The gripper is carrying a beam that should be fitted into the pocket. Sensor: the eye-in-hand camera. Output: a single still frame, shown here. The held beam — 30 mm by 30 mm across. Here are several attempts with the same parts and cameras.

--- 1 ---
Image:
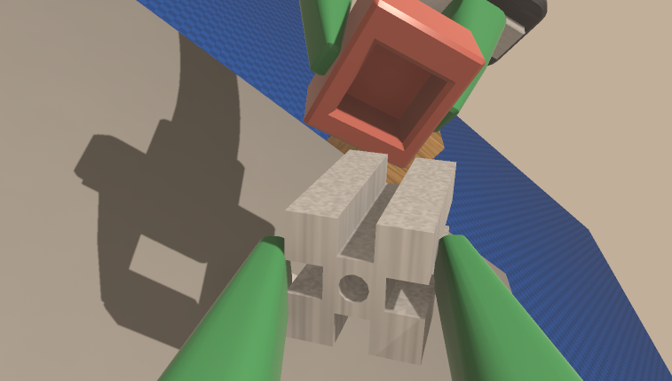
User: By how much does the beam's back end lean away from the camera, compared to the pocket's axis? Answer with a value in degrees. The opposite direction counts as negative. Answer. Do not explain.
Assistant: -21
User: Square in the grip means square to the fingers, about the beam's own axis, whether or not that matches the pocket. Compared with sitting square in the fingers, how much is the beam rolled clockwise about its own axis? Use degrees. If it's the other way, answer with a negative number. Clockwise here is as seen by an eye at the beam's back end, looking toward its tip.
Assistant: 3
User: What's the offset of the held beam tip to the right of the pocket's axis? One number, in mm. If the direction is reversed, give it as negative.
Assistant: -2.2
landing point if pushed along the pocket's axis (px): [385, 106]

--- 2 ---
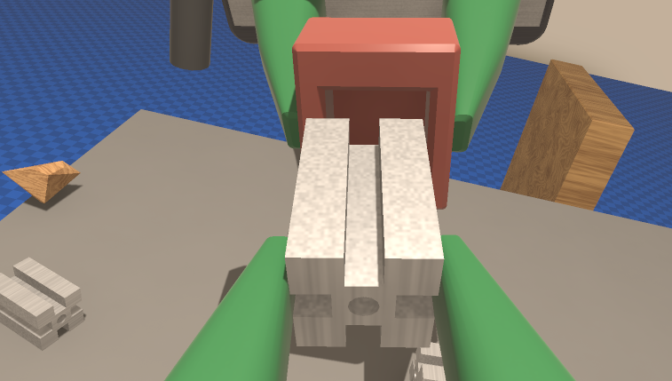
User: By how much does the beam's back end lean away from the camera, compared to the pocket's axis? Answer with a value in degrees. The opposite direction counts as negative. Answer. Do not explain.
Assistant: 8
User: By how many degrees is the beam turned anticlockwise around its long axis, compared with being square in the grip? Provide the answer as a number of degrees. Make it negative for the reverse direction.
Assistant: 0
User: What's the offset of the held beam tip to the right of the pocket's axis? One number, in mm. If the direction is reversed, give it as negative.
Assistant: -3.0
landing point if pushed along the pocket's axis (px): [367, 138]

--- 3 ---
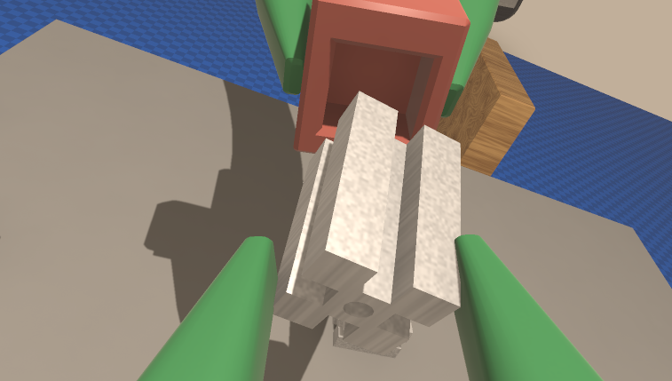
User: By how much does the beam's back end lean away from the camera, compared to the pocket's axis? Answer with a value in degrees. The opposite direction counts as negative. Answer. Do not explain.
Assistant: 9
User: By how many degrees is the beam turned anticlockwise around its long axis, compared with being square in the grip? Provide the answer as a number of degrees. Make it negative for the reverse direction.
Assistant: -28
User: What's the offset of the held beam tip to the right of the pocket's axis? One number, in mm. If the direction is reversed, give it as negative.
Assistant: 0.0
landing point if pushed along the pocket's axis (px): [376, 97]

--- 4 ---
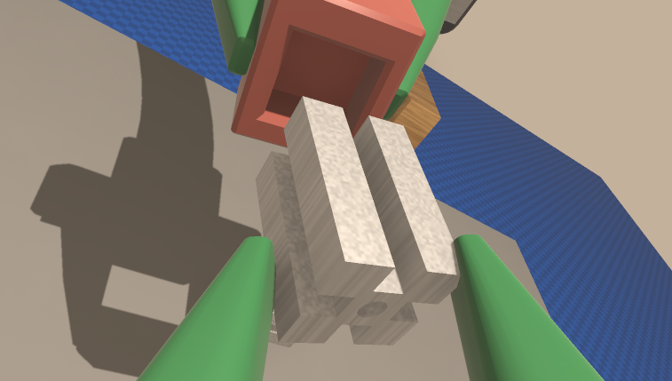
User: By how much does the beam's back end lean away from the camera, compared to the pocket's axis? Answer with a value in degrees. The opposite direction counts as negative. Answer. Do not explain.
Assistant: 9
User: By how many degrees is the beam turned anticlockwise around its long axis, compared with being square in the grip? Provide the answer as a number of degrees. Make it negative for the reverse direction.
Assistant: -30
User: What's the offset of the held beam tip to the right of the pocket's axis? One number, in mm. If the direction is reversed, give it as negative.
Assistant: -0.1
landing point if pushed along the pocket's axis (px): [323, 90]

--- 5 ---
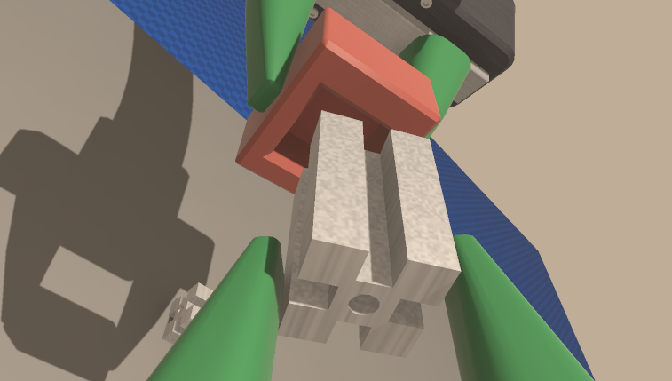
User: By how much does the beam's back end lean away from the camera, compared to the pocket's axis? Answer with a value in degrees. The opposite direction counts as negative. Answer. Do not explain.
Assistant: 0
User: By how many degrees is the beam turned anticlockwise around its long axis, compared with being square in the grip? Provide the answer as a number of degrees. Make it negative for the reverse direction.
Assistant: -18
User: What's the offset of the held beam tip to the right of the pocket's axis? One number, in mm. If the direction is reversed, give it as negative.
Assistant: 7.6
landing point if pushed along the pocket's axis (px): [357, 118]

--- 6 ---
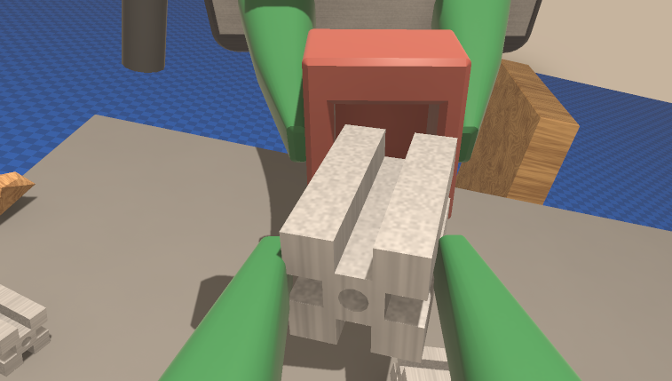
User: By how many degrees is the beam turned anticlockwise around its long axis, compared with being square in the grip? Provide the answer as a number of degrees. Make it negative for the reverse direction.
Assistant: 0
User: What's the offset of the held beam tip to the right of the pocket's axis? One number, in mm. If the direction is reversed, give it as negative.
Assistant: 2.6
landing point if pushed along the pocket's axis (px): [393, 155]

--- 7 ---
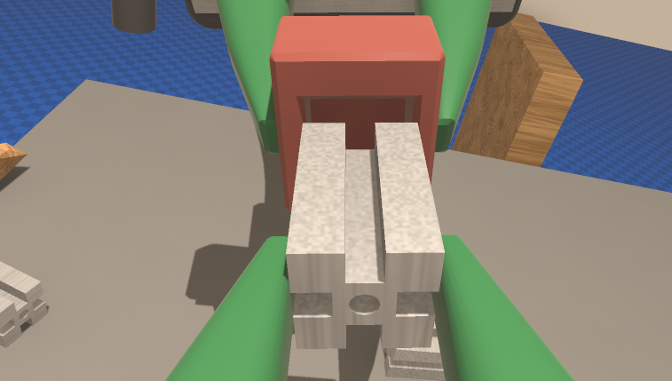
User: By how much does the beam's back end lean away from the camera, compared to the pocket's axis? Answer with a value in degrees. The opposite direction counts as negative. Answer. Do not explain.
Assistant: 0
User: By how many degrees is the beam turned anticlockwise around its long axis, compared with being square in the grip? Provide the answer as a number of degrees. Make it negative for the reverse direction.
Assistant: 0
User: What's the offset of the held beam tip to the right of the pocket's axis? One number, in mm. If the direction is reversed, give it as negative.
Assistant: 0.0
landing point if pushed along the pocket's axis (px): [359, 147]
